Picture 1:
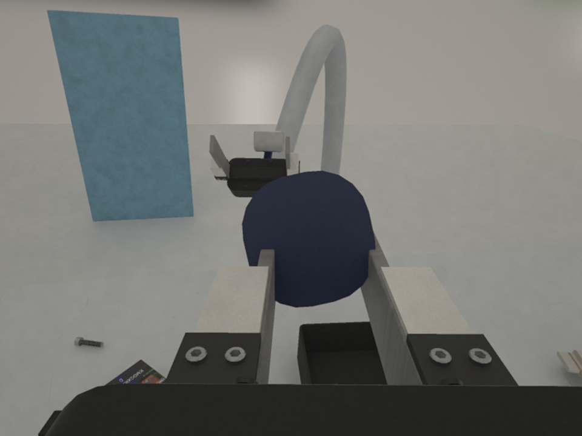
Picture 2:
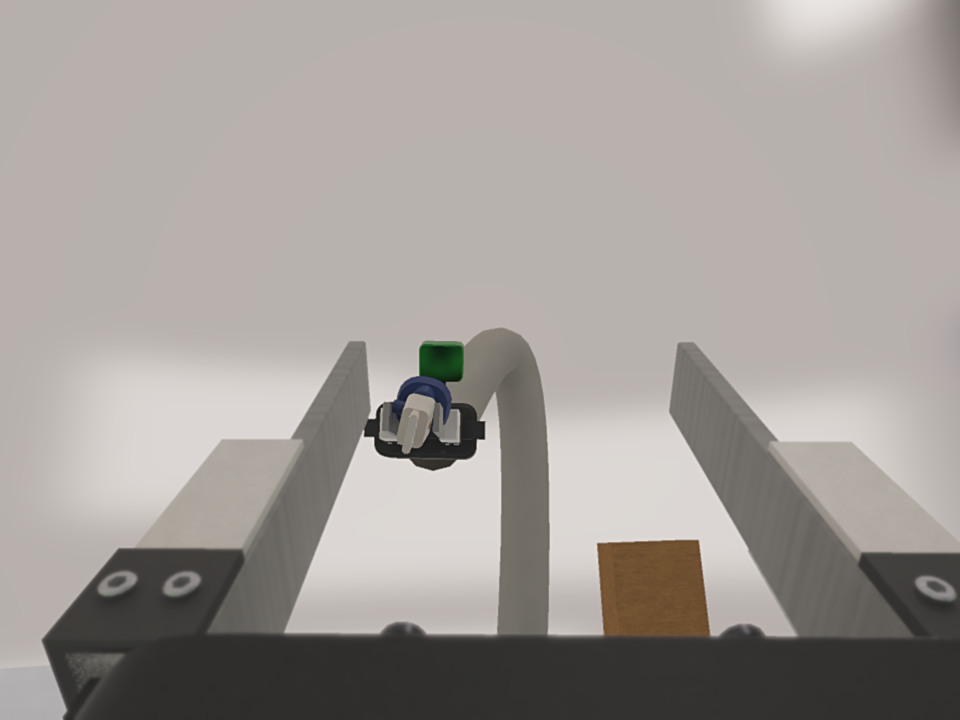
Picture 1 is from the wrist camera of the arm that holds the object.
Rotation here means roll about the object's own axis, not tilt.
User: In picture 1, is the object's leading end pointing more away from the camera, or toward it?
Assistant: away
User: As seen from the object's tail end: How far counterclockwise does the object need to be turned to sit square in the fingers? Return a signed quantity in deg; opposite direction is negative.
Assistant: -13
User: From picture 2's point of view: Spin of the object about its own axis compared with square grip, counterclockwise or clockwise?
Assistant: clockwise
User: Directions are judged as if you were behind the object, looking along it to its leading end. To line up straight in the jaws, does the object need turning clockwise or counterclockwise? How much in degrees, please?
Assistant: clockwise, 13°
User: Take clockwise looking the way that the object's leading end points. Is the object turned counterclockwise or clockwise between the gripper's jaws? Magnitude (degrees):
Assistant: counterclockwise, 13°
